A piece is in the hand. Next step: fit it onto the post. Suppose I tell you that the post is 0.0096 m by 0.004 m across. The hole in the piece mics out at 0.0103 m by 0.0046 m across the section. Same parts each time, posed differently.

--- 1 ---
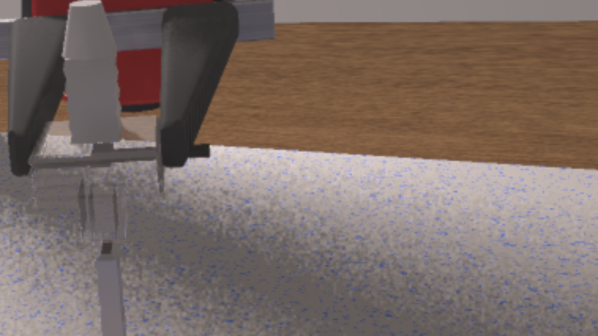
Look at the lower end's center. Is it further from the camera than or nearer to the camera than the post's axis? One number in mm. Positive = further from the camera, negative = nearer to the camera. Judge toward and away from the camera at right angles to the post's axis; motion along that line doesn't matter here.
0.0
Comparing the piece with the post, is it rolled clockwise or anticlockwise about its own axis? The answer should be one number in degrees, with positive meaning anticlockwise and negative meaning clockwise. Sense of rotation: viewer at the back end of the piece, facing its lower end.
0.0
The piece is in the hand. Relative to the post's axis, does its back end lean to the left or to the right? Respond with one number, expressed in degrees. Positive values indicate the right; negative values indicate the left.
0.0

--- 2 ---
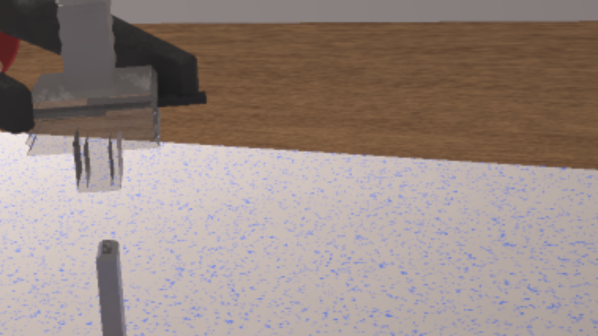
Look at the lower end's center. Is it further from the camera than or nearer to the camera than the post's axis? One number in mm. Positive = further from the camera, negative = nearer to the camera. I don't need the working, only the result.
0.0
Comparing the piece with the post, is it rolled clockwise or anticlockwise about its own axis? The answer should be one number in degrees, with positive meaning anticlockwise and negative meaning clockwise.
0.0
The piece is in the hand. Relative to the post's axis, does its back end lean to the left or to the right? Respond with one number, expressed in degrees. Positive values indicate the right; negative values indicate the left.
-0.4

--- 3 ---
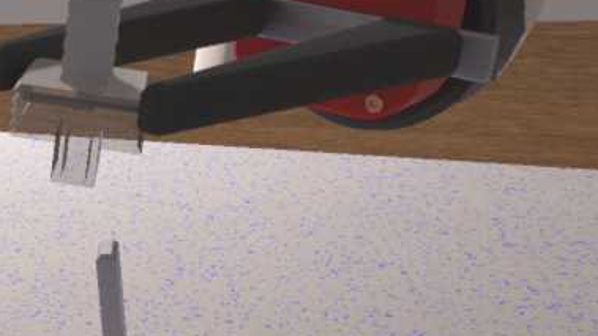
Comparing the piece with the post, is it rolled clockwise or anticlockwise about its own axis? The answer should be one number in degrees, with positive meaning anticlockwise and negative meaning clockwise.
-0.9
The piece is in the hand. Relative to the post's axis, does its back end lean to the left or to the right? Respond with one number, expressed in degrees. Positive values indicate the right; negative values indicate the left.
11.8

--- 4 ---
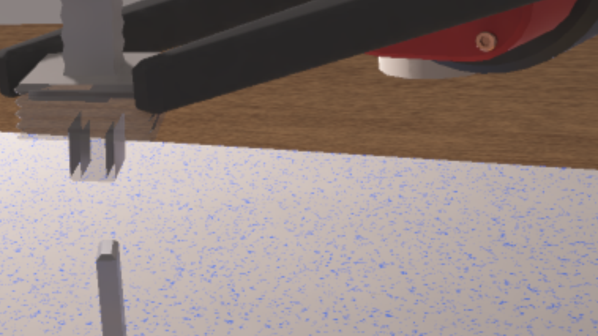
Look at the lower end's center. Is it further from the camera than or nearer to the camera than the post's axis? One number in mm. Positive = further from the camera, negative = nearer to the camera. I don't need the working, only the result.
-7.8
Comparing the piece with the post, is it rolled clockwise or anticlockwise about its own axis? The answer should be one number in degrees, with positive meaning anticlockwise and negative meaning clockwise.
-6.4
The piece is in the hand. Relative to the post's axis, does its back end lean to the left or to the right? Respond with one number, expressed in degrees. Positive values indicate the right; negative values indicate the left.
2.7

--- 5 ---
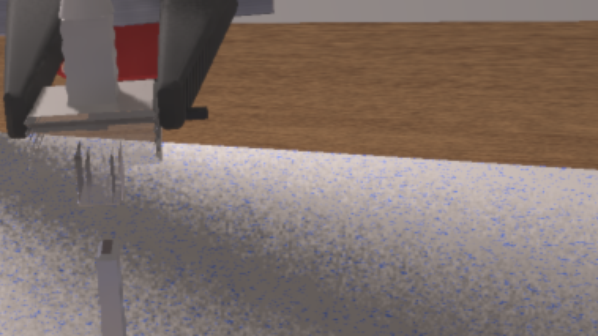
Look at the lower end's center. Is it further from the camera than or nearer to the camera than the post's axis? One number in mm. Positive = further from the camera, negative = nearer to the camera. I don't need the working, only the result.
0.0
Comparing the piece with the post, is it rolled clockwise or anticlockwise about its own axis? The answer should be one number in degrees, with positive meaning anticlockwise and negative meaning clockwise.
0.0
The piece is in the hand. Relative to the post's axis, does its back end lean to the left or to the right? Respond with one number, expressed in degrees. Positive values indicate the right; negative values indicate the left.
0.0
